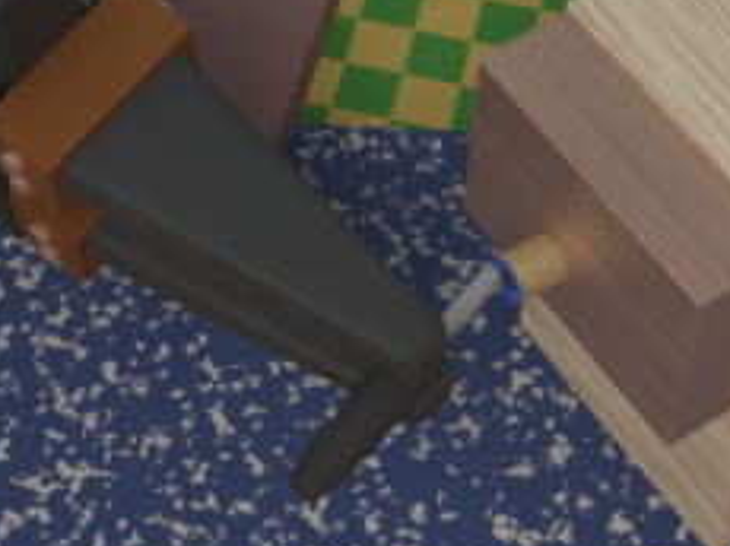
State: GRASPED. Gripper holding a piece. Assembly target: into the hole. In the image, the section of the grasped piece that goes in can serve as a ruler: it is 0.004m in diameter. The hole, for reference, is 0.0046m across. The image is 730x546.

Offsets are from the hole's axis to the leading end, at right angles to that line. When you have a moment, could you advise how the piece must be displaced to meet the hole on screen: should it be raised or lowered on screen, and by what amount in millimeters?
Lowered, 2.5 mm
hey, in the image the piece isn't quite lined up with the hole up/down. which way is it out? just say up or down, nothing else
up
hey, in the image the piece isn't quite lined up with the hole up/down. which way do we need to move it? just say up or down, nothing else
down
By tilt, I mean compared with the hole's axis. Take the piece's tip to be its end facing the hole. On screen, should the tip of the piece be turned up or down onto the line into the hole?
down
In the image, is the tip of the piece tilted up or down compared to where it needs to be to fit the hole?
up
